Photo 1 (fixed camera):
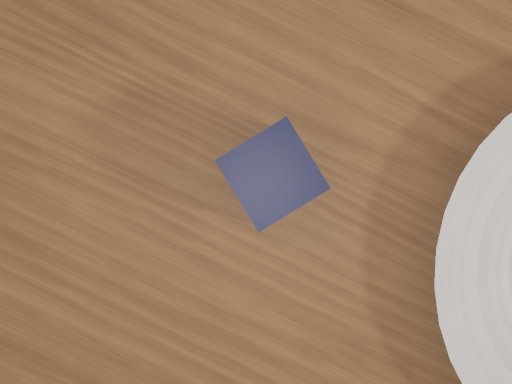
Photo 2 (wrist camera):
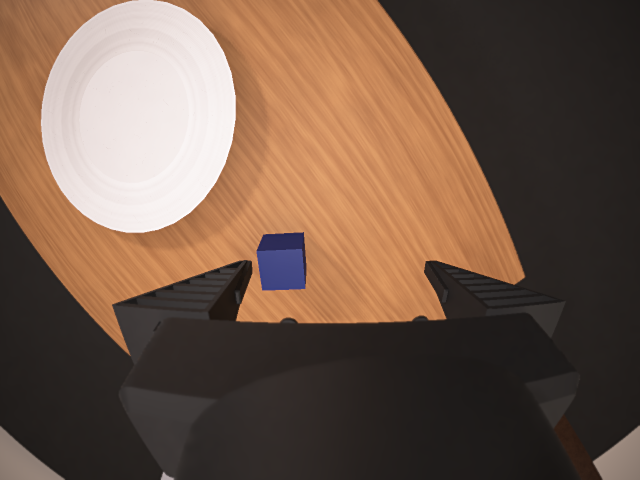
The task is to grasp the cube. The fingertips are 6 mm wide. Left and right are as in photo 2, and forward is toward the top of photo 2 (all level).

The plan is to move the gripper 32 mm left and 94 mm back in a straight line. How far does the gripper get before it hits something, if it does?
All the way
